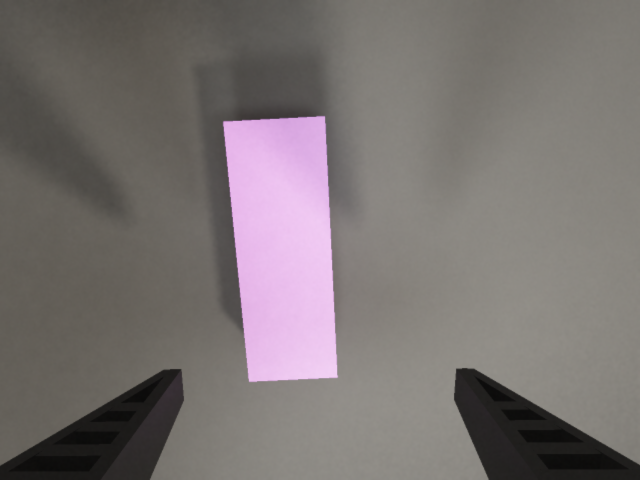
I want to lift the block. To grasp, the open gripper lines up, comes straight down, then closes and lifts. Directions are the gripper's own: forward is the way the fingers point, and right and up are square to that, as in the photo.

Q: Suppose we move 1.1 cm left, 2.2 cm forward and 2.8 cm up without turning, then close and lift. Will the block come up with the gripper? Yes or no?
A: No

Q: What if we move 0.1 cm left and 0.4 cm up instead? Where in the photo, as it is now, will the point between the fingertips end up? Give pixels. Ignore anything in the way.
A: [314, 372]

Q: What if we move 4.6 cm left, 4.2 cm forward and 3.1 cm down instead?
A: [196, 397]

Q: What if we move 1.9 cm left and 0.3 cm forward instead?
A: [251, 377]

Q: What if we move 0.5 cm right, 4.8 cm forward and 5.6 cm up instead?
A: [332, 161]
